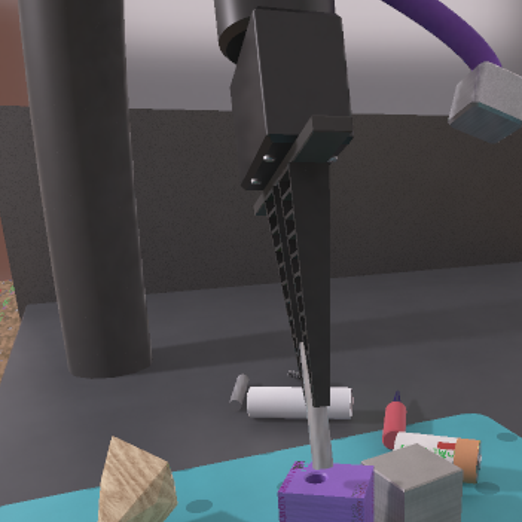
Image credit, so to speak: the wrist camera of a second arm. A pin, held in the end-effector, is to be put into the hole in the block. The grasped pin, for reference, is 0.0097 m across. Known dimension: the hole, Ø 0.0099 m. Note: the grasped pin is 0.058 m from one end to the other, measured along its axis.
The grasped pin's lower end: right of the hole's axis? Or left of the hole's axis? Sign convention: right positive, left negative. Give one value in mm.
+3.6

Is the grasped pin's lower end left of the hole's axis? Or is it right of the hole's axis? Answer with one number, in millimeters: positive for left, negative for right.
-3.6

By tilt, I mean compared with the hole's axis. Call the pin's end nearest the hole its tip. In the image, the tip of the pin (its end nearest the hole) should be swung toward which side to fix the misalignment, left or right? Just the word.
left

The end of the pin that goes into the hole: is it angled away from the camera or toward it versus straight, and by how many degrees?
Toward the camera, 18°

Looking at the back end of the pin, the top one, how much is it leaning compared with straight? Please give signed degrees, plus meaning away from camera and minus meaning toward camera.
+18°

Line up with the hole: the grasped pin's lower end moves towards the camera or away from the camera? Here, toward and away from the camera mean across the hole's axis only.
Away

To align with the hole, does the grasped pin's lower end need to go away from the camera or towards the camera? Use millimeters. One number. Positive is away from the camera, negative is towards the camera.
+6.8

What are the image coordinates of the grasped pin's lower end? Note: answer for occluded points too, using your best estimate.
(323, 467)

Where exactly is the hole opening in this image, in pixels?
(315, 477)

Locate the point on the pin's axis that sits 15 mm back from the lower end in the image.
(319, 435)

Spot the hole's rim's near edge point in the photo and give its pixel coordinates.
(316, 482)

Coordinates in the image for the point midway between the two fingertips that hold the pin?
(317, 405)

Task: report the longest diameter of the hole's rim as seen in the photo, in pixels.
21

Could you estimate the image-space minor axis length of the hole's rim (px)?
10

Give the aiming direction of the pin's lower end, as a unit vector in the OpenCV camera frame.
[0.10, 0.99, 0.02]

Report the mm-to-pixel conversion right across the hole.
2.1

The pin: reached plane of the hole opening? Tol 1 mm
No

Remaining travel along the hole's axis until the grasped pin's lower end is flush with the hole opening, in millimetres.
8.8 mm

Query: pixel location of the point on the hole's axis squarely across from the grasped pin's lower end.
(315, 460)

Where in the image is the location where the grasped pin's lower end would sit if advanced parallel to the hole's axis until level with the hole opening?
(323, 484)
